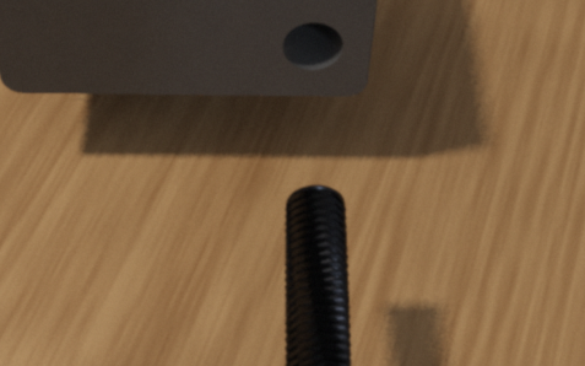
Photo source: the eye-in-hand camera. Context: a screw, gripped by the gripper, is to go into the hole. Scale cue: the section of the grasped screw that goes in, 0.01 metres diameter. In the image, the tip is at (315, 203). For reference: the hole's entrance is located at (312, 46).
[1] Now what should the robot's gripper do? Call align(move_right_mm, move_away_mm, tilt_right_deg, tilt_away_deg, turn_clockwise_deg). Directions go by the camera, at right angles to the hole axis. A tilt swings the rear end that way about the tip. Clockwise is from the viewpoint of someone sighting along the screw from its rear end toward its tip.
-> align(0.0, 0.3, 0, 0, 0)
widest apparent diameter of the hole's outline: 61 px
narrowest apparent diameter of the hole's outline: 47 px
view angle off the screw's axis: 50 degrees
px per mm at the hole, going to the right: 5.5
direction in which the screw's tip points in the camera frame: [0.02, -0.85, 0.53]
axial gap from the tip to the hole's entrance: 37 mm
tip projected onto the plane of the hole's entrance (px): (312, 45)
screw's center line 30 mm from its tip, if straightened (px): (318, 361)
